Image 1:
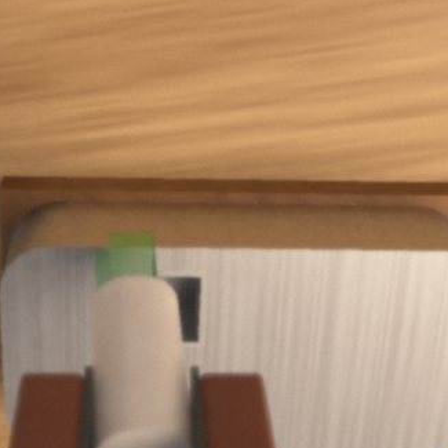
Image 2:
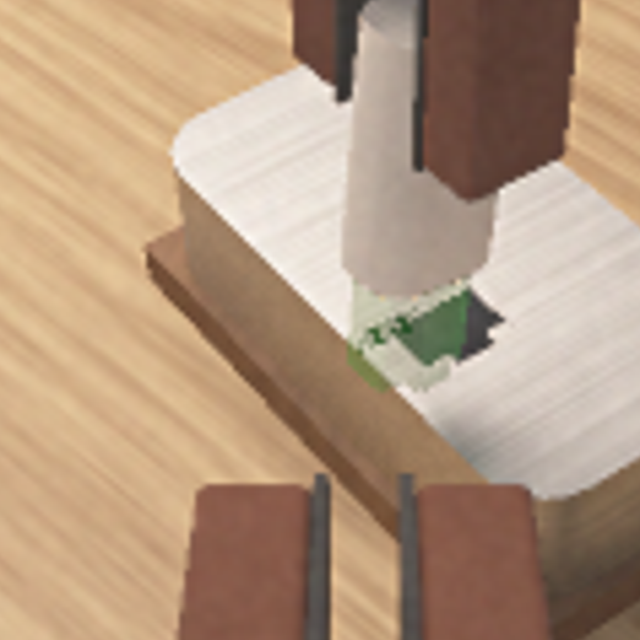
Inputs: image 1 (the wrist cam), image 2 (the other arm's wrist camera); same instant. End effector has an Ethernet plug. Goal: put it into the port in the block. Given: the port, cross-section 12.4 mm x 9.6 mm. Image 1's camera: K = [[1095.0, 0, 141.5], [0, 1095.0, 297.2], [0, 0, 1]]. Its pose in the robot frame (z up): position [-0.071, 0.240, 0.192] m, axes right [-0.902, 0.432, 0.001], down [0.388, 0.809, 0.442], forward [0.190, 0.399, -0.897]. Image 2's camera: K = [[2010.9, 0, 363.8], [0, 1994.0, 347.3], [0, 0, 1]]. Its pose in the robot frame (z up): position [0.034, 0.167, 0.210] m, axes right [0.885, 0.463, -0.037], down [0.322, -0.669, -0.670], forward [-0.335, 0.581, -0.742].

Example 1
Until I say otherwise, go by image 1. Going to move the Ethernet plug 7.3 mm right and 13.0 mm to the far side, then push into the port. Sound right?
Not yet. Tilt the Ethernet plug's back end 2° left and 10° to the near side, pivoting on its leading end. Then make that move, and slide it straight in.
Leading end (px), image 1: (131, 263)
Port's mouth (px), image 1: (178, 309)
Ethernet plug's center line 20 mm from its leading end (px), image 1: (136, 343)
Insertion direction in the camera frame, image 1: [0.00, -0.44, 0.90]
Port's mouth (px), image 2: (448, 326)
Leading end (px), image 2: (403, 361)
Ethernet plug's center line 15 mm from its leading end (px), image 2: (414, 259)
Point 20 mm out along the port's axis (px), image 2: (447, 210)
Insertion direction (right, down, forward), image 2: [0.04, 0.67, 0.74]
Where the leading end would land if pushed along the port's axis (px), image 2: (404, 412)
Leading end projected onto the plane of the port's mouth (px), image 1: (131, 240)

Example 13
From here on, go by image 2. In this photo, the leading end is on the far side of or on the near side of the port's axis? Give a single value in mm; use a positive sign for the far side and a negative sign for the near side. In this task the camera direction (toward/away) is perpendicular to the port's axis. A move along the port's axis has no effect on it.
-13.8

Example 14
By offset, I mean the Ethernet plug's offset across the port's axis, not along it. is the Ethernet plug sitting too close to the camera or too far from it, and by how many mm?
too close to the camera, 13.8 mm
